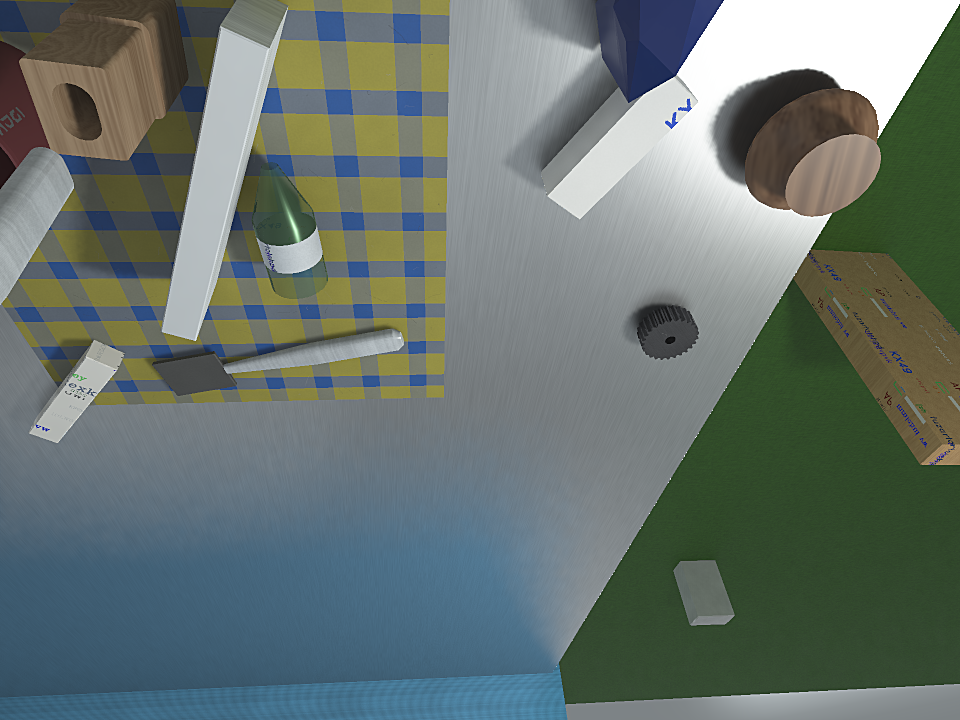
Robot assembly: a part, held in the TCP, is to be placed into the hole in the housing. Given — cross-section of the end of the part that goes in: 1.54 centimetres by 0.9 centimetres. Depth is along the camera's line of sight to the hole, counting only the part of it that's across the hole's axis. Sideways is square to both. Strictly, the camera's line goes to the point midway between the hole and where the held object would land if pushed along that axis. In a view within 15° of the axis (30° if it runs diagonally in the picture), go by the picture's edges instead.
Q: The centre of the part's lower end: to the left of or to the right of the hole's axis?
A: Right
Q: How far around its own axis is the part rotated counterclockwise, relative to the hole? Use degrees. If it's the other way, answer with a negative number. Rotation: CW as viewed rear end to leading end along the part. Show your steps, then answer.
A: Across its leading end, its midline runs from [49, 150] to [63, 178]
Matched to the hole, that would run from [51, 150] to [60, 178]
So it's rolled about 8° counterclockwise
=> 8
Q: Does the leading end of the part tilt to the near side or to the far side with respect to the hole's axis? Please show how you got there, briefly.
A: Leading end at [56, 165]
30 mm back along its center line: [20, 217]
If it were straight, that would be at [11, 220]
The difference has a component of 6.6 px to the near side
At about 2.71 px/mm, that's 6.6 / 2.71 = 2.4 mm
Its rear end leans asin(2.4 / 30) = 5° that way, so its leading end points to the far side
=> Far side
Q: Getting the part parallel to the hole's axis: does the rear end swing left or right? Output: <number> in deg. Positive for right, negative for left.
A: -2
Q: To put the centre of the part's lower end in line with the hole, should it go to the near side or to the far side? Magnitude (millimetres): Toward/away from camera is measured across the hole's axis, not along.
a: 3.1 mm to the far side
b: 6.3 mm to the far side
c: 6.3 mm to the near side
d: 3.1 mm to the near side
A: c
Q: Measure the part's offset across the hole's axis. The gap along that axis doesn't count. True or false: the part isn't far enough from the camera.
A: False
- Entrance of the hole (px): [77, 112]
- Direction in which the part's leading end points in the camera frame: [-0.16, -0.70, 0.70]
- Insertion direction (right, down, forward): [-0.07, -0.72, 0.69]
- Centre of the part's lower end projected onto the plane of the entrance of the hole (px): [80, 134]
